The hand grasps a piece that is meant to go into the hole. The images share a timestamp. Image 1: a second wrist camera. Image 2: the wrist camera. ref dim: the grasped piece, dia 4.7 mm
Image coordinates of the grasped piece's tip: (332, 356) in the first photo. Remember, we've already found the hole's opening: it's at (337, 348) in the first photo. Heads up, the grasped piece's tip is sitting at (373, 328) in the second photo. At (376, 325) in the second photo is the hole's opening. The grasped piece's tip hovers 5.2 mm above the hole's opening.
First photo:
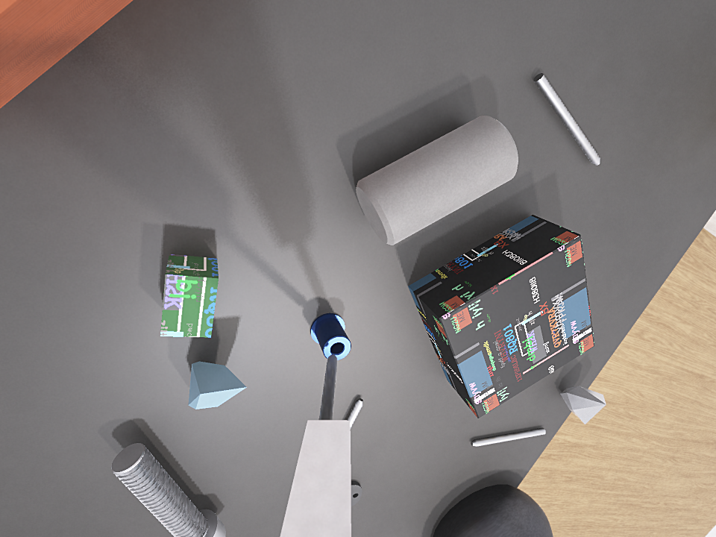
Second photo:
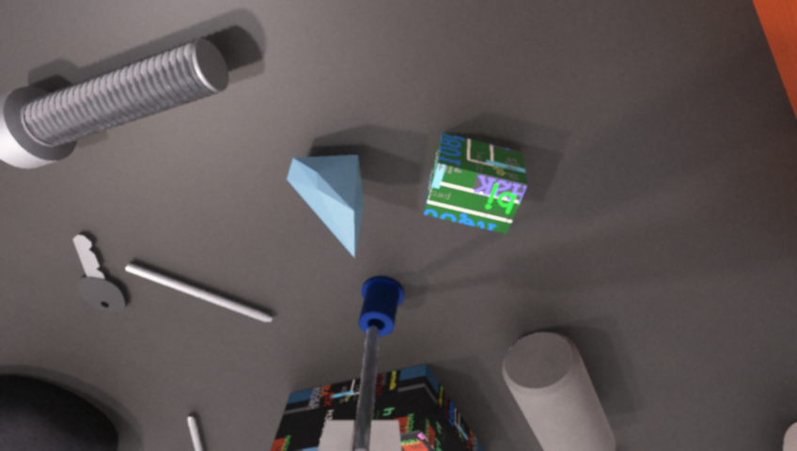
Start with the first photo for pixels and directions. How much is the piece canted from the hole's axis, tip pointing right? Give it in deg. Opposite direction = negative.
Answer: +15
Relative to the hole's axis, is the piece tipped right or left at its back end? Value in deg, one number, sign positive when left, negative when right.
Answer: +15
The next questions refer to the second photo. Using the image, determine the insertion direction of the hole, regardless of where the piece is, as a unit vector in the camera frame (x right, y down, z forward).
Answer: [0.12, -0.59, 0.80]
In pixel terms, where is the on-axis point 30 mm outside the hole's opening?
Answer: (361, 391)
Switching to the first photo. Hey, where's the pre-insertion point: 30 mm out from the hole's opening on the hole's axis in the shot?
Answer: (357, 390)
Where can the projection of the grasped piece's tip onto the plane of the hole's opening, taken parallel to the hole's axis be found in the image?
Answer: (329, 350)
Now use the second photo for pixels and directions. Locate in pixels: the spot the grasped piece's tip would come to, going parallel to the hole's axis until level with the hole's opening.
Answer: (375, 318)
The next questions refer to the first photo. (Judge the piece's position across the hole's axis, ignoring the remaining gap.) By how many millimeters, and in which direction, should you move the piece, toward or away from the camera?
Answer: 1 mm away from the camera
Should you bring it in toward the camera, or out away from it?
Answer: Out away from it
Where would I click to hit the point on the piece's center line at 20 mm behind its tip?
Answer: (330, 380)
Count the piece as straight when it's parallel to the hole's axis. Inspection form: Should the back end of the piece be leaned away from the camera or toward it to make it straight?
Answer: The back end should be leaned 14° away from the camera.
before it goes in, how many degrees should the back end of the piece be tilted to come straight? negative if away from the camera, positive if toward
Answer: -14°
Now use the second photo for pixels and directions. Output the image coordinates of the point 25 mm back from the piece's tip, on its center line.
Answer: (369, 366)
